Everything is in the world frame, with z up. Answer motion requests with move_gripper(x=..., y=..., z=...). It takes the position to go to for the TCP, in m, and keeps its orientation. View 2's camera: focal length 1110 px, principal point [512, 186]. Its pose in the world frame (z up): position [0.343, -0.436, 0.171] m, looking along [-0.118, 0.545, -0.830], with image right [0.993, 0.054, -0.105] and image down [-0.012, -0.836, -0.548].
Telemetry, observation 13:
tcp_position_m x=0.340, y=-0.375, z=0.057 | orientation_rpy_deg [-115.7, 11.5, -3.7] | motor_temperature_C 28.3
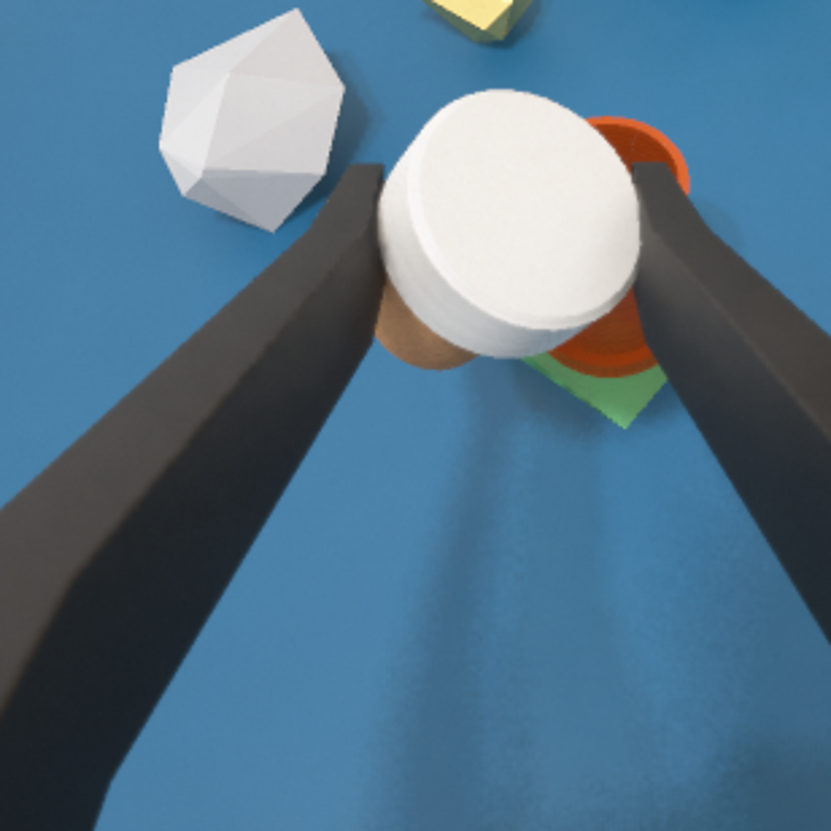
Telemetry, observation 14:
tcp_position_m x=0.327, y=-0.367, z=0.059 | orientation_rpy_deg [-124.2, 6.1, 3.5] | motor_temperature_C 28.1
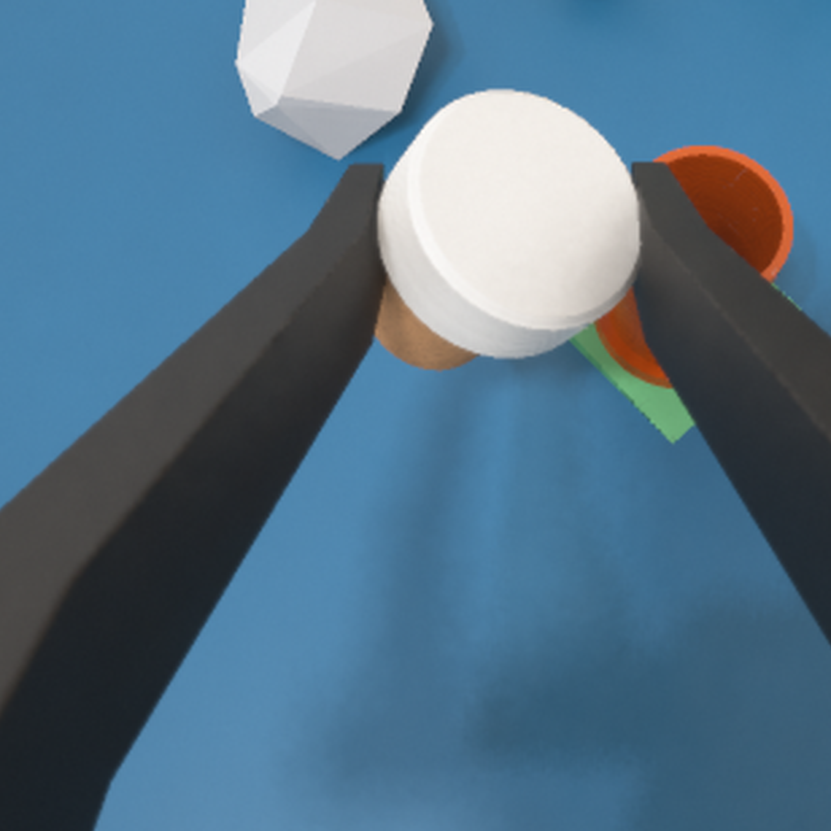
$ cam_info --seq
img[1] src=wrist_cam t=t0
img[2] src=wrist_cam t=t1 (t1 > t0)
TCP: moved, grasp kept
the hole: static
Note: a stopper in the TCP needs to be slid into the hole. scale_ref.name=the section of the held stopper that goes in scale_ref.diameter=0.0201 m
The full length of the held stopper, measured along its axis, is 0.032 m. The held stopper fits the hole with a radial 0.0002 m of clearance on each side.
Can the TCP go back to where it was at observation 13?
move_gripper(x=0.340, y=-0.375, z=0.057)
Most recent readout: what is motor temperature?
28.1 C
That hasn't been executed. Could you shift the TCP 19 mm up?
move_gripper(x=0.327, y=-0.367, z=0.078)
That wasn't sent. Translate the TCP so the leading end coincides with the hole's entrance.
move_gripper(x=0.364, y=-0.351, z=0.053)
